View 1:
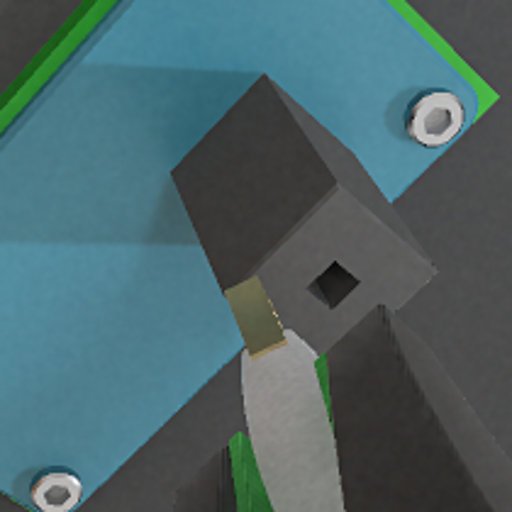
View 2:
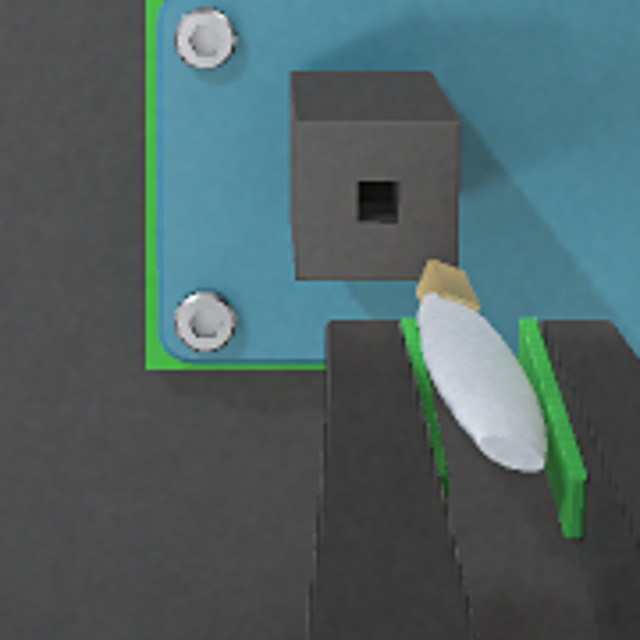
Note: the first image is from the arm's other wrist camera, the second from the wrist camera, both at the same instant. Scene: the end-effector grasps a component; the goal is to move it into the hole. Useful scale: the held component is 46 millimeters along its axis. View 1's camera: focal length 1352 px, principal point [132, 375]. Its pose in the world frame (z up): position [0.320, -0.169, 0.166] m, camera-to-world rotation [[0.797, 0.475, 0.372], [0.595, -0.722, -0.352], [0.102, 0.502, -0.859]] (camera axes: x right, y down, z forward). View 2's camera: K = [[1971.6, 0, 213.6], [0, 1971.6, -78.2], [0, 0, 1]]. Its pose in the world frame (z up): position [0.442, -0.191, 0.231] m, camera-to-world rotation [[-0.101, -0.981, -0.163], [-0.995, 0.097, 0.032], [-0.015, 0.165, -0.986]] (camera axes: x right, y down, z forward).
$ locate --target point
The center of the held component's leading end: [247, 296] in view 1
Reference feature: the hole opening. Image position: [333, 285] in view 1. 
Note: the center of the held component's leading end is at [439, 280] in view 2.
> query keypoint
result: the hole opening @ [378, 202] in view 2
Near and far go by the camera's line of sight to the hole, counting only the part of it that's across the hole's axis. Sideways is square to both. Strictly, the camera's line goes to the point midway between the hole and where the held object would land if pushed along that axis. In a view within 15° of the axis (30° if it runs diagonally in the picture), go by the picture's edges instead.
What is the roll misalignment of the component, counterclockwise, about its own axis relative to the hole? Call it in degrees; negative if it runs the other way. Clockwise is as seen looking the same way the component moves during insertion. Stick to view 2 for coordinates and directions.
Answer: -22
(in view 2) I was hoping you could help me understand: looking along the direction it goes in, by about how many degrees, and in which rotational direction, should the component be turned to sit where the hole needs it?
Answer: 22° counterclockwise
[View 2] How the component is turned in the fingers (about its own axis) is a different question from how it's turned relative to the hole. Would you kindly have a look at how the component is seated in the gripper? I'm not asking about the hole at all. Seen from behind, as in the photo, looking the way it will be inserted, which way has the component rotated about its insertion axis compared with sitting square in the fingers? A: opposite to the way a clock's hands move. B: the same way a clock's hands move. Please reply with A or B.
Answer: B
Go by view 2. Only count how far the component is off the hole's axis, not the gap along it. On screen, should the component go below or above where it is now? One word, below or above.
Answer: above
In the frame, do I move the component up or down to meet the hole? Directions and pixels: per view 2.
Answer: up
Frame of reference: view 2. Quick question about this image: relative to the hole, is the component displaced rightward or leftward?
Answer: It's displaced rightward.
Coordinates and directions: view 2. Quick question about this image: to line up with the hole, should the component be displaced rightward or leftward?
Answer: It should be displaced leftward.
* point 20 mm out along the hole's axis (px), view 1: [397, 396]
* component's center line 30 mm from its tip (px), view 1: [327, 483]
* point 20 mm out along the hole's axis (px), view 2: [393, 254]
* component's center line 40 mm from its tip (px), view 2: [499, 424]
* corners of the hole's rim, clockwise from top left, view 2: [357, 181], [399, 181], [398, 223], [356, 223]
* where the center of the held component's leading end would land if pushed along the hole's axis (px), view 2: [438, 276]
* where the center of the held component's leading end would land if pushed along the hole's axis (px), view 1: [243, 287]
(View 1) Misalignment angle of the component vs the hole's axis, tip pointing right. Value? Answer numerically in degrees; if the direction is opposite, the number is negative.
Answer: 1
